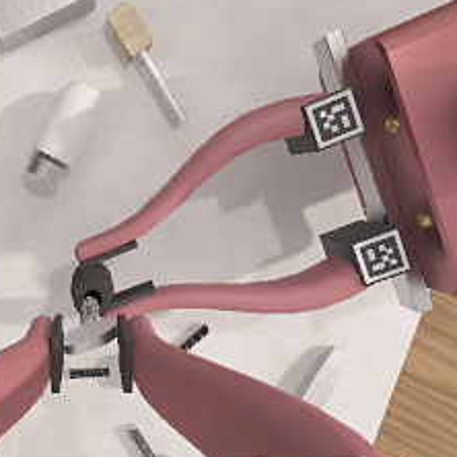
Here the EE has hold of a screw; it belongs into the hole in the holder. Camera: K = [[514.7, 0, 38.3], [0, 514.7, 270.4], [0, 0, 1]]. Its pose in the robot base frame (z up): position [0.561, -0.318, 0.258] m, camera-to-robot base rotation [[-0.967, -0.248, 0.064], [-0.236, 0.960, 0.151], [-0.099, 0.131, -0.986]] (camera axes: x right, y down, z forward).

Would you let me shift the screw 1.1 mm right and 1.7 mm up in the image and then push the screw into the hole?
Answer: Not yet. Tilt the screw's rear end 7 degrees up in the image, pivoting on its leading end. Then make that move, and slide it straight in.
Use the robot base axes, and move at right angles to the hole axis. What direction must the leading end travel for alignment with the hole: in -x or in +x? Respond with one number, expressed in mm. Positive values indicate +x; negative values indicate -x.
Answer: -0.7
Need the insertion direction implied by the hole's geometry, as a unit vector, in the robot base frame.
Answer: [0.01, -0.03, -1.00]
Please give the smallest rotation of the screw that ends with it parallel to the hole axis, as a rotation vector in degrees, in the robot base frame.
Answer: [7, 2, 0]
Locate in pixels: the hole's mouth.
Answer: (92, 299)
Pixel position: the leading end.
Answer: (89, 304)
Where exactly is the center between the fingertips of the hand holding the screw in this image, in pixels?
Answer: (90, 337)
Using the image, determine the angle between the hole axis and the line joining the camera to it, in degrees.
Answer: 13 degrees
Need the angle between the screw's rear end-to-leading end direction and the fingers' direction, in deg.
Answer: 7 degrees
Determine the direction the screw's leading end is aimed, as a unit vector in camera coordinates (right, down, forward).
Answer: [0.09, -0.28, 0.96]
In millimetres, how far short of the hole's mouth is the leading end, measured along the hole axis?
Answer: Hard to tell from nearly end-on: probably 0 to 17 mm. A side view would help.
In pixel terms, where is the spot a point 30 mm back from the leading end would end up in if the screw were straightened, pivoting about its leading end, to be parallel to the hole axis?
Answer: (89, 328)
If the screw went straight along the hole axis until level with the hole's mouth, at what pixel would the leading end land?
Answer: (89, 304)
